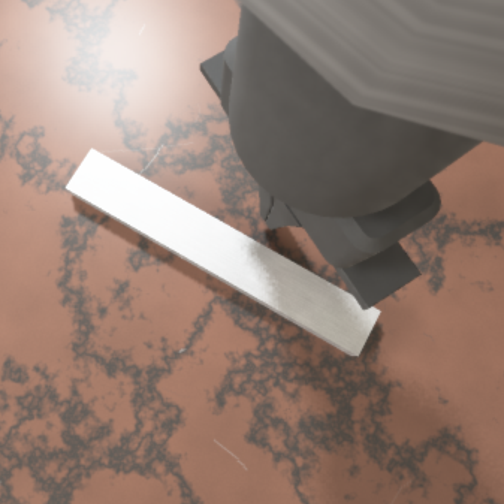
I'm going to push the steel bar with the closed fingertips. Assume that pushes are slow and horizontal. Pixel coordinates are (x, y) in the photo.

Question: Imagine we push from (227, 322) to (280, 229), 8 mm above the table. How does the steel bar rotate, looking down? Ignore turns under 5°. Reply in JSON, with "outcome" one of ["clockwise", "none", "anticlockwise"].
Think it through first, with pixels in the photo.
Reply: In the photo, it goes mostly up.
The center of mass is at (218, 249).
The push's line passes right of the center of mass.
Pushing up, right of the center of mass, turns it counterclockwise.
Answer: {"outcome": "anticlockwise"}
